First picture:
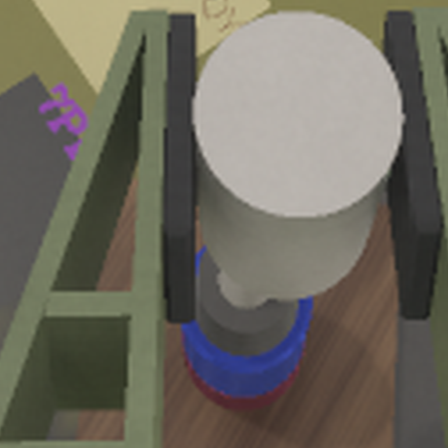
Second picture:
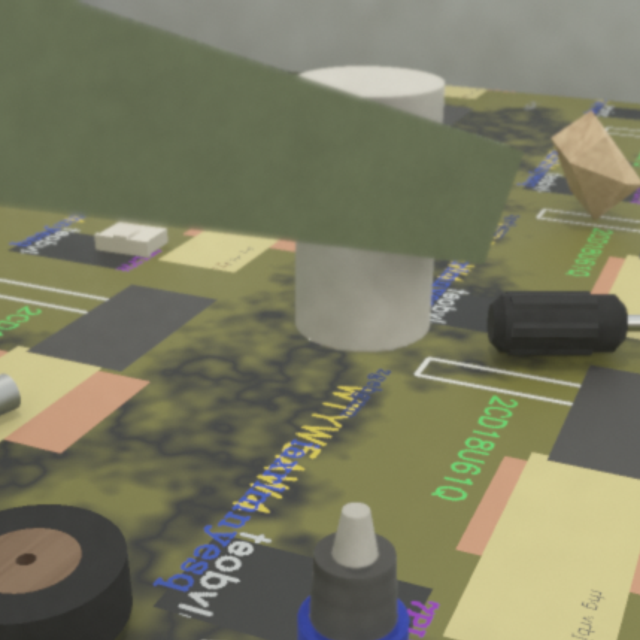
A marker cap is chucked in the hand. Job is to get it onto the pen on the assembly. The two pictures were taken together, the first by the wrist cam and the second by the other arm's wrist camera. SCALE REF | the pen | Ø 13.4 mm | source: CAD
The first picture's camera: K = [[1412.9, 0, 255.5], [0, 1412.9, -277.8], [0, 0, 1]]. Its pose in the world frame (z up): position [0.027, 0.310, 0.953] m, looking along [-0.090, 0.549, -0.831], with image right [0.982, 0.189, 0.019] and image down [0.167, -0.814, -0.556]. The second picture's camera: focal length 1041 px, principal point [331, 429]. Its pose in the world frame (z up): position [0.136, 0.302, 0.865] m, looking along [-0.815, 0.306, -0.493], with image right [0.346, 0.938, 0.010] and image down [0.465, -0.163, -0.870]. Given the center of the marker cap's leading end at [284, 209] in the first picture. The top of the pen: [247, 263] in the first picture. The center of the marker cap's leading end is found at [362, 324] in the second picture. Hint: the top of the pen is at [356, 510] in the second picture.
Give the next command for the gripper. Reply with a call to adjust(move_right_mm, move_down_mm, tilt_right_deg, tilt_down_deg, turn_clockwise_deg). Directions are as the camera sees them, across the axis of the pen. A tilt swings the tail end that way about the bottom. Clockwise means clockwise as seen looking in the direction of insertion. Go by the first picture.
adjust(-3.2, -1.9, 0, 0, 0)
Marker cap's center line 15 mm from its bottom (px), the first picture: [291, 163]
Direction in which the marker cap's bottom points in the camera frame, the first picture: [-0.02, 0.56, 0.83]
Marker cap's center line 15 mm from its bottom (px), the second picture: [365, 207]
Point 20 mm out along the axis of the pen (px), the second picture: [359, 384]
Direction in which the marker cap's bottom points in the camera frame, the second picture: [-0.01, 0.87, 0.49]
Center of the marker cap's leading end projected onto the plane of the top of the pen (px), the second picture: [357, 525]
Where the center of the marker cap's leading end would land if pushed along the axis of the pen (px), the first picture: [275, 281]
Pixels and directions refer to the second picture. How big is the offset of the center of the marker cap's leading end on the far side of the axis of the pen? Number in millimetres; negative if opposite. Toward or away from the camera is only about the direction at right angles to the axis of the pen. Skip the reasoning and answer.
-4
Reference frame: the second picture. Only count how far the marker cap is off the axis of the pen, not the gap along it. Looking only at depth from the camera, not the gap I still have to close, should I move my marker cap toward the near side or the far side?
Toward the far side.
